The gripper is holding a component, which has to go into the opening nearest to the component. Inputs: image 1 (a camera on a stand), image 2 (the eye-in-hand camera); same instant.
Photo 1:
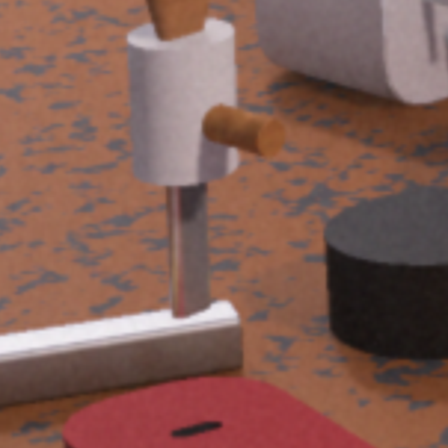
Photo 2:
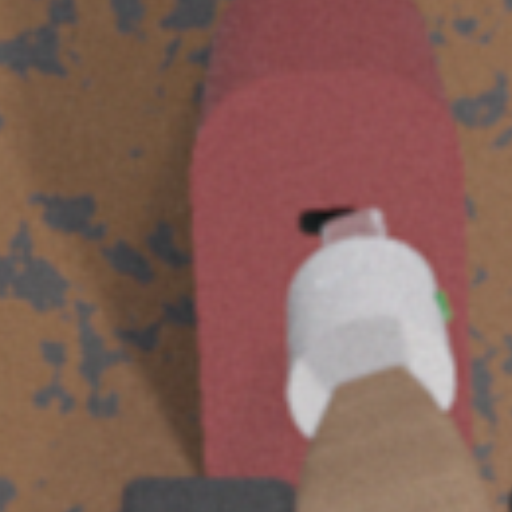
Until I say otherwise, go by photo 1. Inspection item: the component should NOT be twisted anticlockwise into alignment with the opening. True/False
True

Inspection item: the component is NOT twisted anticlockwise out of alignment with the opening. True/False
False

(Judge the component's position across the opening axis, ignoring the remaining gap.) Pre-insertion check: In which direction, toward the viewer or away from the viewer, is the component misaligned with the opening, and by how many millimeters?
Away from the viewer, 4 mm

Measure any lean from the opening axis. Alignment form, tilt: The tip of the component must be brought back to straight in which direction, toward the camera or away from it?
The tip must be brought back 2° toward the camera.

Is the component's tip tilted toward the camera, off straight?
No.

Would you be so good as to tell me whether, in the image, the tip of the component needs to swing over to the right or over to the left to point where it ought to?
It needs to swing 2° over to the right.

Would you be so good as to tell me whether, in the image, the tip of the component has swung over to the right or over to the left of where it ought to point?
It has swung 2° over to the left.
